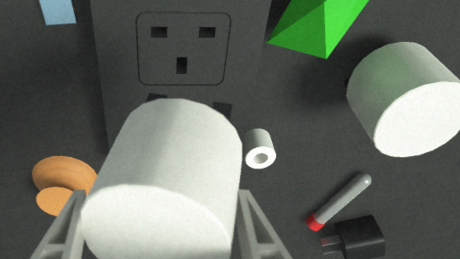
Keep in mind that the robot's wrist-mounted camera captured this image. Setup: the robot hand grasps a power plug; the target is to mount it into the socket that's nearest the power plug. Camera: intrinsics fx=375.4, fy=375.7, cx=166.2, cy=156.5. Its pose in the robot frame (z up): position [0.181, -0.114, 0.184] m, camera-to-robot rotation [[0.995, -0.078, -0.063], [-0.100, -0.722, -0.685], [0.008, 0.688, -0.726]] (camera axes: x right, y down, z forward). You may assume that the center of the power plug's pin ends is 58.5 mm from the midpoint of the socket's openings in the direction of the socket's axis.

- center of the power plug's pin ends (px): (188, 124)
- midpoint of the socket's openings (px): (182, 51)
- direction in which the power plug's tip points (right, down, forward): [0.22, -0.66, 0.72]
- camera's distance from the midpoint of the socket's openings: 18.5 cm
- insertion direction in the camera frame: [-0.01, -0.69, 0.73]
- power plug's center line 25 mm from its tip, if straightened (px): (192, 175)
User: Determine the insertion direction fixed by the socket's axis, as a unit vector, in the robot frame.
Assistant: [0.00, 0.00, -1.00]
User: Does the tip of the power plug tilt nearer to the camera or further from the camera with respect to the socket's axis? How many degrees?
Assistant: 2.5° further
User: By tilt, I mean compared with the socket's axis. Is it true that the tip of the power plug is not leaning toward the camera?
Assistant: Yes
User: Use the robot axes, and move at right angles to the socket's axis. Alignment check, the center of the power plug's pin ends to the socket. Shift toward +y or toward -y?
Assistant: -y
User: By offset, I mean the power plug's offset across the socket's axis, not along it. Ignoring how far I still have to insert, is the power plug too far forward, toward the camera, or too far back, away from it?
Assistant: It's too far forward.
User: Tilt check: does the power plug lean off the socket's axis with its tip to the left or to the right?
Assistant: right
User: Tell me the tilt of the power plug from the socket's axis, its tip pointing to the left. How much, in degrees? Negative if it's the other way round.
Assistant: -13.0
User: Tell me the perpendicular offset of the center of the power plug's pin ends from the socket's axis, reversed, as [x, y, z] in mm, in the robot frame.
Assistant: [-0.3, -2.4, 0.0]
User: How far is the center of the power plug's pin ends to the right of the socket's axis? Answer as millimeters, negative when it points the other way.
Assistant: 0
